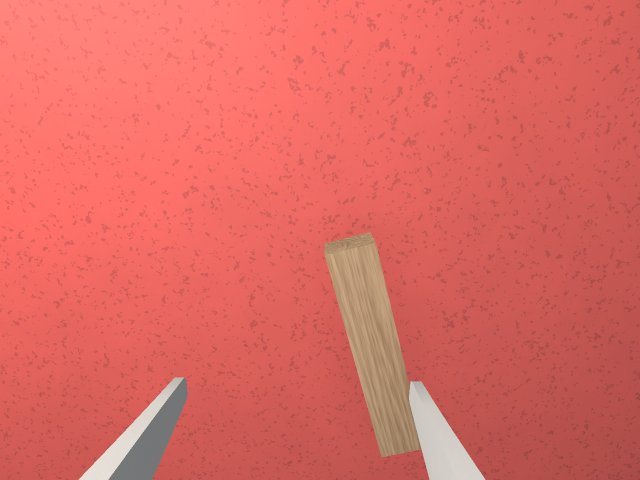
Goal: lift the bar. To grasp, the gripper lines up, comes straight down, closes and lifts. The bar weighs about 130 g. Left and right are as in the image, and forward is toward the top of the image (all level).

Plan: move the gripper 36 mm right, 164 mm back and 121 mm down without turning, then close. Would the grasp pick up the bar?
No

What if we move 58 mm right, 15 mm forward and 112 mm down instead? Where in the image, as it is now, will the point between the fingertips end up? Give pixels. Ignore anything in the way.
(388, 264)

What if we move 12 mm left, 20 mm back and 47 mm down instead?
(284, 360)
